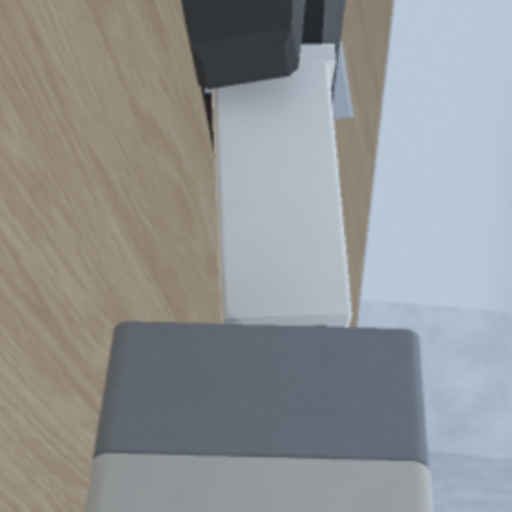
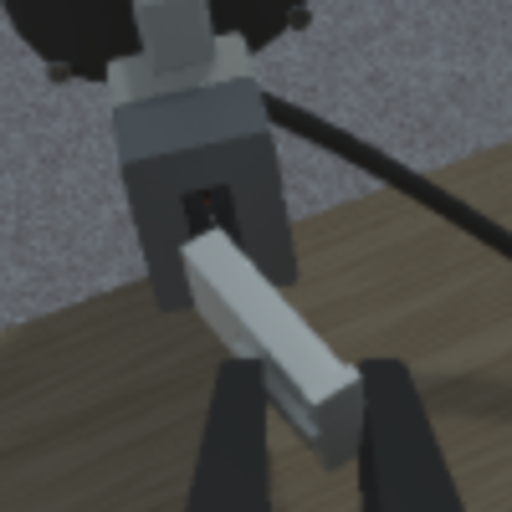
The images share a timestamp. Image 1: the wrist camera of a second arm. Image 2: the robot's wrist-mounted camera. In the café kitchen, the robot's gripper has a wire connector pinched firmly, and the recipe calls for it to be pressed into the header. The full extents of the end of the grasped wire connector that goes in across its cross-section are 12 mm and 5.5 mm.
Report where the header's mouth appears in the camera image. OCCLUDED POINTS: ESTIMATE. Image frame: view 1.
(265,399)
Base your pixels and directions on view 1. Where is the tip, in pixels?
(286,328)
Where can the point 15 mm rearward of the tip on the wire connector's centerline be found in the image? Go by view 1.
(276,182)
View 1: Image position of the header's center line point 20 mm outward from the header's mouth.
(272,234)
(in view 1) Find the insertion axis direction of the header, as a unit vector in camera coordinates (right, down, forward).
[-0.02, 0.56, -0.83]
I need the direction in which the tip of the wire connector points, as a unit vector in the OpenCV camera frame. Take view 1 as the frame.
[0.07, 0.83, -0.55]
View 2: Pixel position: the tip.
(207,269)
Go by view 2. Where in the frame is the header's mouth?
(213,226)
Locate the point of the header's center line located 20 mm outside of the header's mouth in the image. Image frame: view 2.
(237,334)
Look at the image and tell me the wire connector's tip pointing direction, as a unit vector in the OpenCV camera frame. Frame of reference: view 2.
[-0.50, -0.55, 0.67]
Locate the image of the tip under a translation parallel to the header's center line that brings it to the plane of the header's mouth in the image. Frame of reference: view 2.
(197,220)
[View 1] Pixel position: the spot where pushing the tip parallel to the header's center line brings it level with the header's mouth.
(283,413)
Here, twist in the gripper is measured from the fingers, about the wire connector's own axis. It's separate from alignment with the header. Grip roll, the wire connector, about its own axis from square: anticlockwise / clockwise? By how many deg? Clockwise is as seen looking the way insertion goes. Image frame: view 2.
12 degrees anticlockwise
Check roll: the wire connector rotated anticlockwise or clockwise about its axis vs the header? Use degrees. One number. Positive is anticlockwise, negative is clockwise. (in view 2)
2
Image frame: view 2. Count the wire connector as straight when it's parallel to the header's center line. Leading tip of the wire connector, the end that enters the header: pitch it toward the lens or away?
Away
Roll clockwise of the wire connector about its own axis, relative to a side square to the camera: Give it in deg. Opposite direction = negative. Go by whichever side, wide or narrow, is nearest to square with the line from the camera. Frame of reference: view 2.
17
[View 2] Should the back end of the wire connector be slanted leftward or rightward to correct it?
It should be slanted leftward.
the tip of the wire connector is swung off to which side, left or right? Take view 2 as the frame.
left
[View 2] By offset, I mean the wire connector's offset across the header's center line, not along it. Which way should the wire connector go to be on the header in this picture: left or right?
right
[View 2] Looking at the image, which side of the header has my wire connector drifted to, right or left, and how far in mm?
Left, 1.9 mm
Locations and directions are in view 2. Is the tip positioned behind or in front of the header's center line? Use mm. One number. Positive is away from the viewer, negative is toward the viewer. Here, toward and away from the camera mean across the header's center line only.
-1.6
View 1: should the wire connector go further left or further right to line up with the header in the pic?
further left
